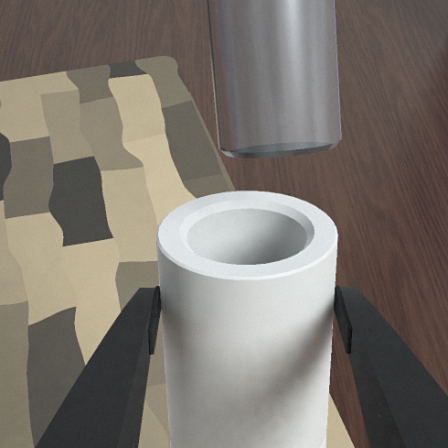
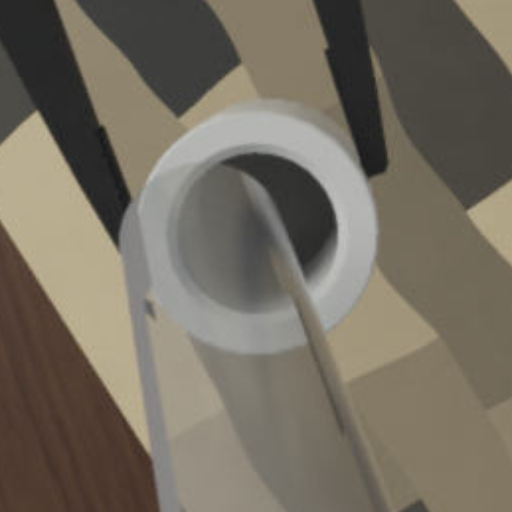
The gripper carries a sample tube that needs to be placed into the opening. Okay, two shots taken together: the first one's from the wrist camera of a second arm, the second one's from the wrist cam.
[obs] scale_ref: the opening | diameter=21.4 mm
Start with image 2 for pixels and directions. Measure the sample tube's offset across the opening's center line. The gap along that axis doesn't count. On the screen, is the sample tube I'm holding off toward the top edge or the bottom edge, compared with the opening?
top

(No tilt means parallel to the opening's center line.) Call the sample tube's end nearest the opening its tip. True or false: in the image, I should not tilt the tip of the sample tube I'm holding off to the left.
True

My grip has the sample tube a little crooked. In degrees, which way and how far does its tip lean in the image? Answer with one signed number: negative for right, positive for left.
9°

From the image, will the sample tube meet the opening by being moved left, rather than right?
No

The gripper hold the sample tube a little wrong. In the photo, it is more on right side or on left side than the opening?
Left side

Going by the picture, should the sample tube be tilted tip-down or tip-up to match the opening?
tip-down
